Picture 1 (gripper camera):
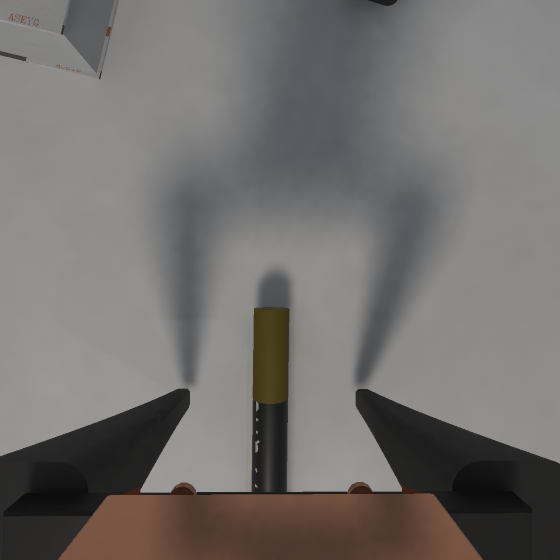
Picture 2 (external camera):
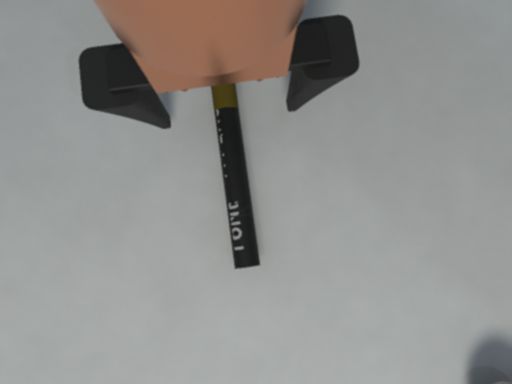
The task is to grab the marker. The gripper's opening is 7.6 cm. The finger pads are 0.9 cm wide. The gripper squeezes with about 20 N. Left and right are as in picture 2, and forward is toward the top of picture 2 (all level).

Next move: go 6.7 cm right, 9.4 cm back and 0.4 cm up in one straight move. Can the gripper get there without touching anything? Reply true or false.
false
